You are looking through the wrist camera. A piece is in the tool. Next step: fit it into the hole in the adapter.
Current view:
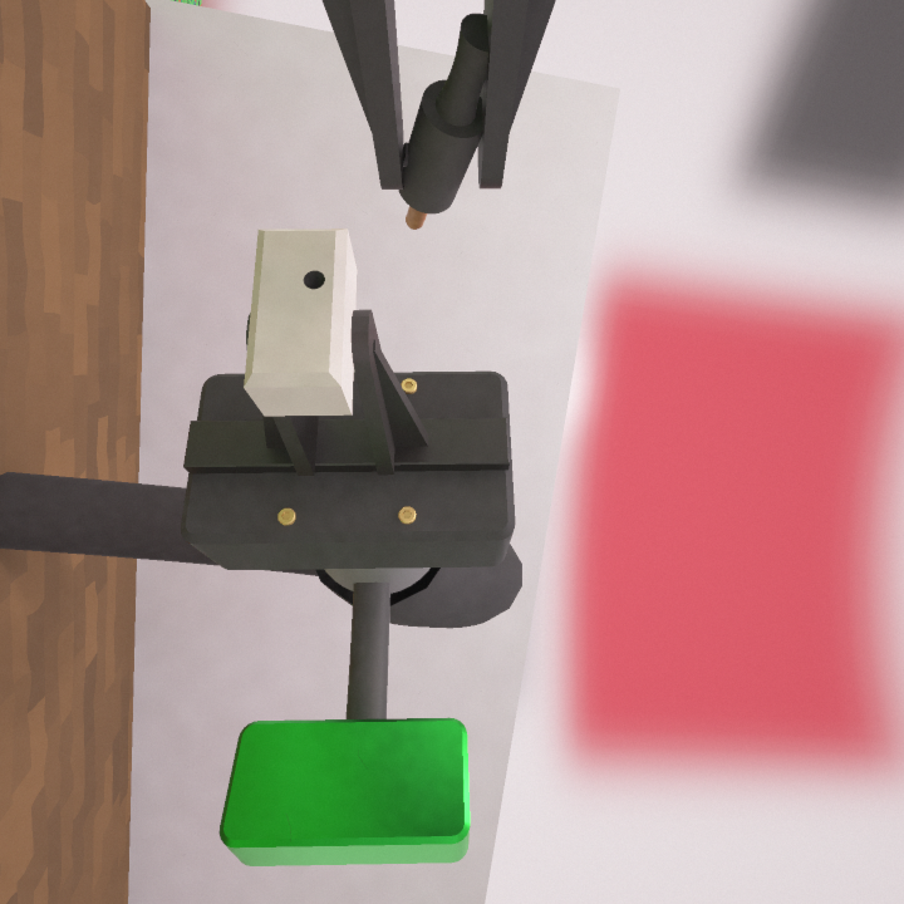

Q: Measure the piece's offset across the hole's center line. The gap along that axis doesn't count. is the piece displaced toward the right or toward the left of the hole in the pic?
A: toward the right
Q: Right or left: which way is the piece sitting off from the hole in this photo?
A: right
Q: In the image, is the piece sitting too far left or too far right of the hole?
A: Right
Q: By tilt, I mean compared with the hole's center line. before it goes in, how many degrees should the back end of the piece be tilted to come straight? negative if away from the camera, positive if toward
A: -5°
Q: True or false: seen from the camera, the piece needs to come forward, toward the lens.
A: True
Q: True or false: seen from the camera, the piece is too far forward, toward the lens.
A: False
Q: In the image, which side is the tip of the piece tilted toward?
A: Left
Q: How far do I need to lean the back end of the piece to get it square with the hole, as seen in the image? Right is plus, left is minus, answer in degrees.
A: -15°
